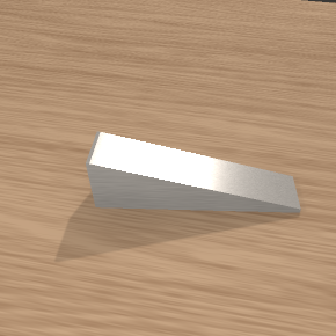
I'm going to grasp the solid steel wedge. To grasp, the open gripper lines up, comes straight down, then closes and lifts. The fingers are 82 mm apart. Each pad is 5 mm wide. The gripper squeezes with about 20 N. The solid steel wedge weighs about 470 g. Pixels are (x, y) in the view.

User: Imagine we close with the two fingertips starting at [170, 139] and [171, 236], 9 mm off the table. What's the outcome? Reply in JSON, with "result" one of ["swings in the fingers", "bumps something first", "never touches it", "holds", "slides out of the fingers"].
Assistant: {"result": "holds"}
